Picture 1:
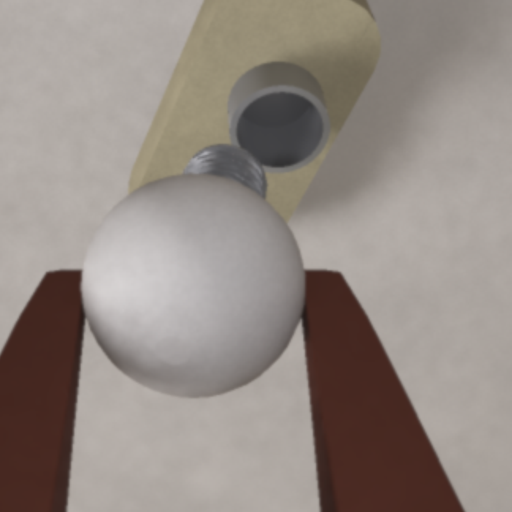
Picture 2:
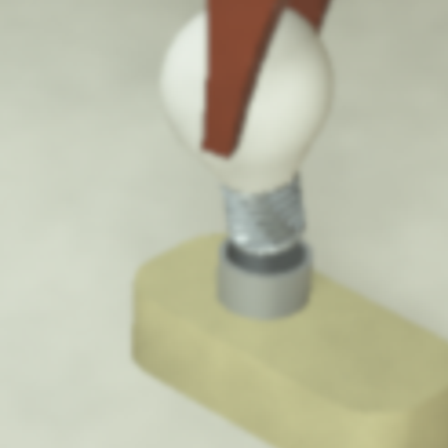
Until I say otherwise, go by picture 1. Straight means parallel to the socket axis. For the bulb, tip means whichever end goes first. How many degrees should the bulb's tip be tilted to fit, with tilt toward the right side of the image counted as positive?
-9°

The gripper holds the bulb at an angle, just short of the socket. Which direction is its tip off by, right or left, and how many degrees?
Right, 9 degrees

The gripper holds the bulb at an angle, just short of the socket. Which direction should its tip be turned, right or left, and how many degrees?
Left, 9 degrees

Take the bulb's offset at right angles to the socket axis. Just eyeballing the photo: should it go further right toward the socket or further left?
It should go further right.

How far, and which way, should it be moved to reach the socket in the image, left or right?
11.9 mm right

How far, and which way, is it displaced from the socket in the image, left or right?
11.9 mm left

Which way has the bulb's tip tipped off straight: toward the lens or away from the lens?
Away from the lens, by 8°.

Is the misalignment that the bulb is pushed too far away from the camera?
Yes

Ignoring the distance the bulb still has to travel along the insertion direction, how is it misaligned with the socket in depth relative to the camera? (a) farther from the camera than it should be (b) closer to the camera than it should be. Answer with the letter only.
a
